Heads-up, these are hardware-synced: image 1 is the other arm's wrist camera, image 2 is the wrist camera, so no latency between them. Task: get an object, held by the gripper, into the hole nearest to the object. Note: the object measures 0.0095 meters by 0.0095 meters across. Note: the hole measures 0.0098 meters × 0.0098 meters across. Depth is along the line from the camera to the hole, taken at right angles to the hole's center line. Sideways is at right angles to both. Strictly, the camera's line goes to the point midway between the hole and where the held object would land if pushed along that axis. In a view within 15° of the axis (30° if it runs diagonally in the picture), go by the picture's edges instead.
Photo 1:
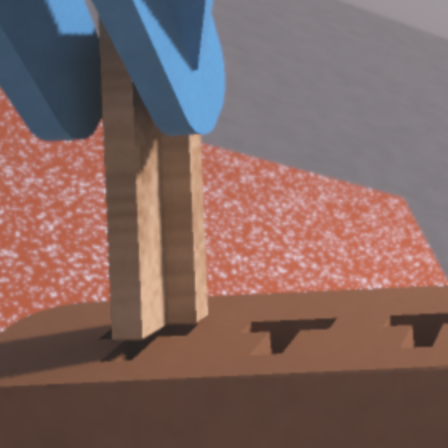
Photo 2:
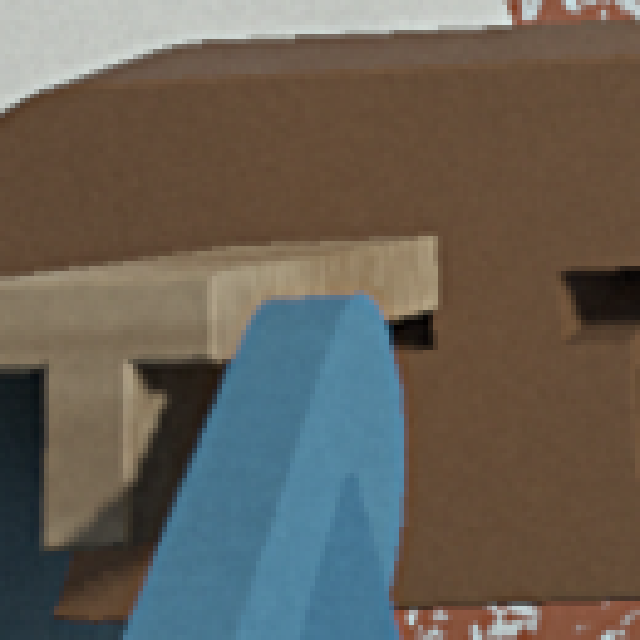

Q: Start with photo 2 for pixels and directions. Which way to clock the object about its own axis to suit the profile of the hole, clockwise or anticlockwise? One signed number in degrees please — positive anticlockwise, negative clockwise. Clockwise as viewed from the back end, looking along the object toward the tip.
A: 0
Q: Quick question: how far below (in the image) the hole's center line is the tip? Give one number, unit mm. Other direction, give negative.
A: -2.0
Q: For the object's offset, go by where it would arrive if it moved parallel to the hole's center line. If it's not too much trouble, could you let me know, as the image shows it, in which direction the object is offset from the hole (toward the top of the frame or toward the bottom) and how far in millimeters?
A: Toward the top of the frame, 2.0 mm
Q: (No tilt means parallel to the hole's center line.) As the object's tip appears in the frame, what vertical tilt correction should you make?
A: Tip tilted up
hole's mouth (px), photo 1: (136, 343)
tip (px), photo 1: (147, 329)
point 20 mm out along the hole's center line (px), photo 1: (115, 162)
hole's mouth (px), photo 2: (332, 388)
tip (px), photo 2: (336, 347)
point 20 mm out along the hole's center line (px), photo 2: (197, 491)
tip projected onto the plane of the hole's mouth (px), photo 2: (340, 344)
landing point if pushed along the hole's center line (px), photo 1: (148, 335)
